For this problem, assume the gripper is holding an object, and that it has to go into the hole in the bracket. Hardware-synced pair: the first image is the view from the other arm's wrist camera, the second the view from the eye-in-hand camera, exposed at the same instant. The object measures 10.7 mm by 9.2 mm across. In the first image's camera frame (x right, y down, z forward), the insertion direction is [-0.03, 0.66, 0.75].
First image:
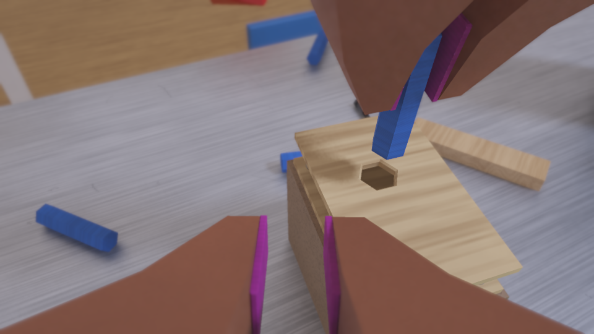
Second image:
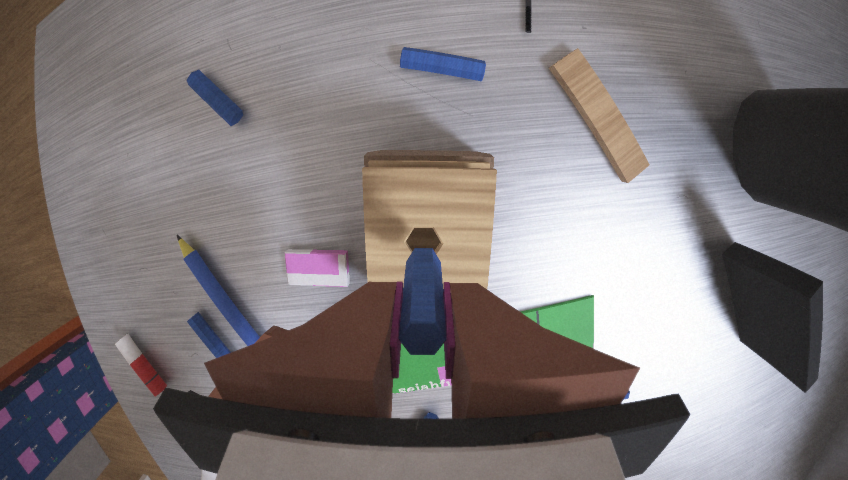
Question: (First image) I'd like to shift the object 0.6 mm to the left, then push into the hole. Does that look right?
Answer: Yes. It's already straight, so go ahead.
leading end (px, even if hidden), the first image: (387, 148)
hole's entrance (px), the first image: (378, 174)
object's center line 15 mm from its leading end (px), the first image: (398, 109)
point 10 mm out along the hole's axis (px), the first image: (384, 152)
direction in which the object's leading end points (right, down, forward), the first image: [-0.03, 0.66, 0.75]
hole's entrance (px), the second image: (423, 243)
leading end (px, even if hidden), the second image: (423, 261)
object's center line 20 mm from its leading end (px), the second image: (423, 293)
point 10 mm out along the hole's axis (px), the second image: (423, 255)
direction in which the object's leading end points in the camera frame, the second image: [0.00, -0.37, 0.93]
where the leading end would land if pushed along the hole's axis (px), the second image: (423, 245)
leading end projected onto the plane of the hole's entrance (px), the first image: (379, 175)
